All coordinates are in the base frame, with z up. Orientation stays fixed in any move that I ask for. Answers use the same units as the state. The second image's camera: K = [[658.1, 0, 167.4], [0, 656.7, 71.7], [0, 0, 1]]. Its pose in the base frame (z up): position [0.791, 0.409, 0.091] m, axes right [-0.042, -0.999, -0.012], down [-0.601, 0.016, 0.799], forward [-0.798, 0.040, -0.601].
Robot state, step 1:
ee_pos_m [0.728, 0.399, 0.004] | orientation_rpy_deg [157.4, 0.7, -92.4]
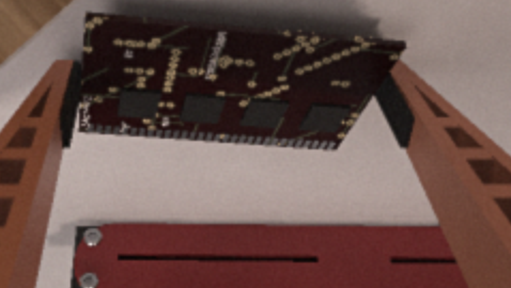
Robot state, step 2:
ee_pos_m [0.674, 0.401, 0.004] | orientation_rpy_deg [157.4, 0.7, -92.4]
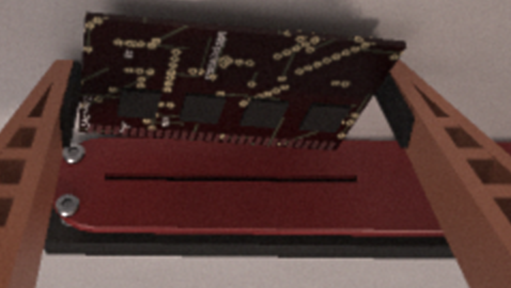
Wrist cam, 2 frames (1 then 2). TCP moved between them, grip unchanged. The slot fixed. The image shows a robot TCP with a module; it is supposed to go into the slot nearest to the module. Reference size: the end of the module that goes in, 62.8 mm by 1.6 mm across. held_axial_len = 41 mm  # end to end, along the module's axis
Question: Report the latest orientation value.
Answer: [157.4, 0.7, -92.4]
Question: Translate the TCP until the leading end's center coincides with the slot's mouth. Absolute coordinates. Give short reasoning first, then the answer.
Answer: Now at [0.674, 0.401, 0.004]
Move by [-0.012, -0.005, 0.004]
x: 0.674 - 0.012 = 0.662
y: 0.401 - 0.005 = 0.396
z: 0.004 + 0.004 = 0.008
Final answer: [0.662, 0.396, 0.008]
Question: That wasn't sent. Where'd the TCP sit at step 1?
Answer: [0.728, 0.399, 0.004]
